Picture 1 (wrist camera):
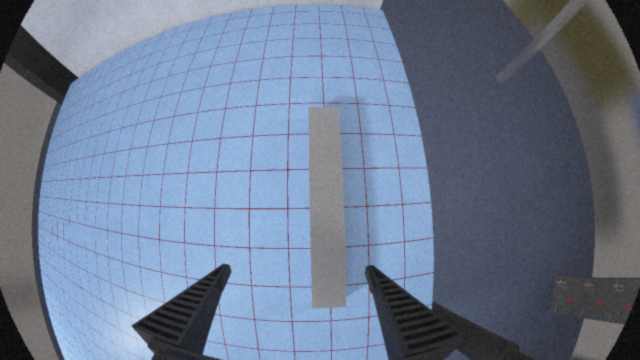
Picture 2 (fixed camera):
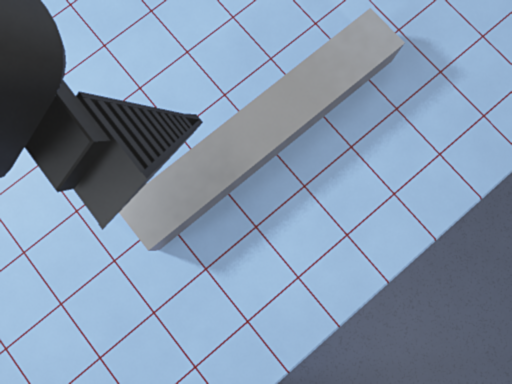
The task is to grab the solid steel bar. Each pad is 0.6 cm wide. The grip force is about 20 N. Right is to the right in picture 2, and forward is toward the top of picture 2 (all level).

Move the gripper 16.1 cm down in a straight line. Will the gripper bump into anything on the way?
Yes.
